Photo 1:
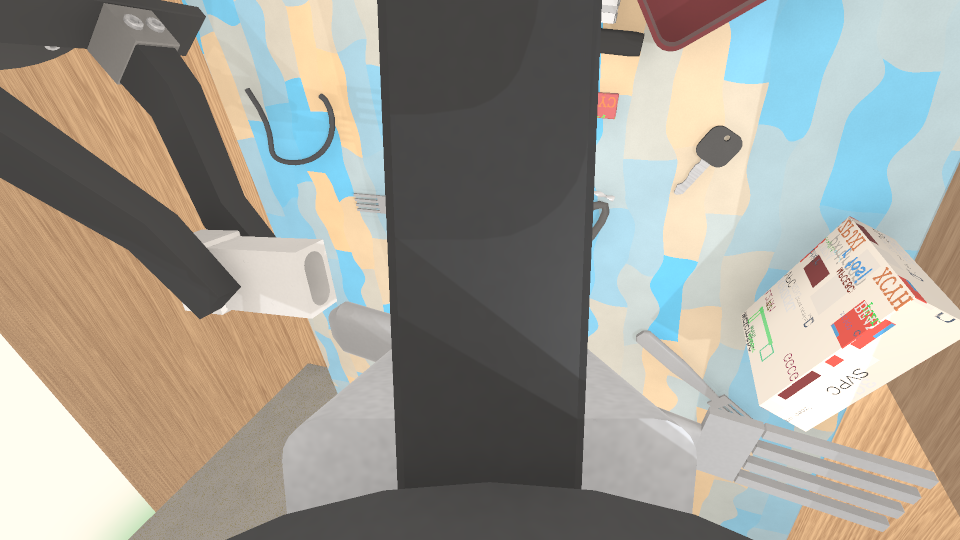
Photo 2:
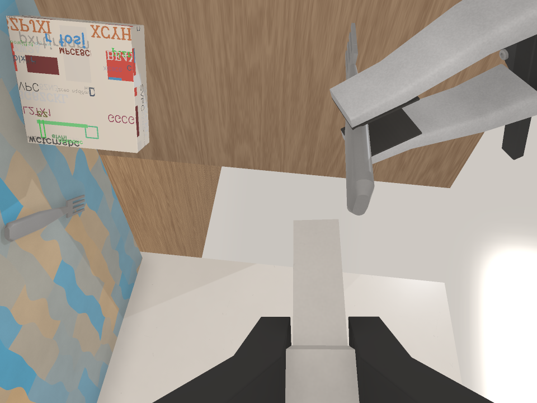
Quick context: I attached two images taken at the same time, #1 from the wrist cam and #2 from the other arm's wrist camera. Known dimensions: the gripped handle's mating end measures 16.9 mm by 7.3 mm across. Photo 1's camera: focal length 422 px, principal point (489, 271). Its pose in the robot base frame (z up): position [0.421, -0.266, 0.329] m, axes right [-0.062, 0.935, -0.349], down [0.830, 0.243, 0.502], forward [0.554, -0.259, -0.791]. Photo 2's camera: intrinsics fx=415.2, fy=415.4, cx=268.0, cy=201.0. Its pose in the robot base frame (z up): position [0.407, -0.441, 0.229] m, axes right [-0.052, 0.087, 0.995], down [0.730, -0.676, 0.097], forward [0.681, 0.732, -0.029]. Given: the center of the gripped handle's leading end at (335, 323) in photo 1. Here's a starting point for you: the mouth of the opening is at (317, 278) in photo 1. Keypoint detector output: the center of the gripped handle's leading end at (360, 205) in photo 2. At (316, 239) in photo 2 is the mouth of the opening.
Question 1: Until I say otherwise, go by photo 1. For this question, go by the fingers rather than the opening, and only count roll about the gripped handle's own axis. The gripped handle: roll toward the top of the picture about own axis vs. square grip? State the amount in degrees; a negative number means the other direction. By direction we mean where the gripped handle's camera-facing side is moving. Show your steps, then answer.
Across its leading end, its midline runs from (330, 328) to (340, 319)
Square in the fingers, that would run from (330, 325) to (340, 321)
So it's rolled about 22° toward the bottom of the picture
Final answer: -22
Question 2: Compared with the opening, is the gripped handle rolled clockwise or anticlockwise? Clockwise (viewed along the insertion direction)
anticlockwise
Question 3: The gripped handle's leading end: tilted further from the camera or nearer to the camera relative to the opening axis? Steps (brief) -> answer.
If it were straight, the gripped handle would be seen about 52° from end-on
It's seen about 55° from end-on
Its tail end leans 55 - 52 = 3° further from the camera, so its leading end points nearer to the camera
Final answer: nearer
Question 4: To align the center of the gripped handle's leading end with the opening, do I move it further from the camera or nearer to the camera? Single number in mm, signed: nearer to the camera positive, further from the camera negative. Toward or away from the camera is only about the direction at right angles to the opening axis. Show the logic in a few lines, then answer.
Photo 1: leading end at (335, 323), opening at (317, 278)
Photo 2: leading end at (360, 205), opening at (316, 239)
Let g be the gap along the axis, d the offset away from photo 1's camera, and s the offset downward in photo 1
s ≈ 13.0 mm
In photo 1 it looks 5.9 mm out along the axis: 0.76 g + 0.65 d - 0.04 s = 5.9
In photo 2 it looks 11.5 mm out along the axis: 0.86 g - 0.25 d - 0.45 s = 11.5
Solving: g = 17.2 mm, d = -10.2 mm
Final answer: -10.2
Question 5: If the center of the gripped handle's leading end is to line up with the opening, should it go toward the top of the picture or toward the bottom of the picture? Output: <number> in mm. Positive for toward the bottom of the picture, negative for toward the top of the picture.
-13.0
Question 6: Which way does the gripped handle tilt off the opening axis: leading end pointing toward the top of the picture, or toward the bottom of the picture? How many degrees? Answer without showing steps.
up, 10 degrees
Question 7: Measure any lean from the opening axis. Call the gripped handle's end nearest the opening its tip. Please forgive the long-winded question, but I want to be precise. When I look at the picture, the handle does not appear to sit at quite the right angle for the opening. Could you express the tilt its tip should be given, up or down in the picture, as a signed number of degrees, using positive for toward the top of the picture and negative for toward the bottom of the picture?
-10°
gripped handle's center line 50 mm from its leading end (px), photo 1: (499, 375)
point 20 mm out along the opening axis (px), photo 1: (370, 282)
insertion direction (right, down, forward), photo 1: [-0.95, -0.05, 0.31]
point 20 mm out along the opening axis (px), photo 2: (314, 189)
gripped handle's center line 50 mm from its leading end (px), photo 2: (355, 122)
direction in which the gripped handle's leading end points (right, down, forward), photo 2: [-0.11, 0.70, -0.70]
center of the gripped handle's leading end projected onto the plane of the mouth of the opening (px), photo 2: (365, 249)
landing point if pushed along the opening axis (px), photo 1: (287, 318)
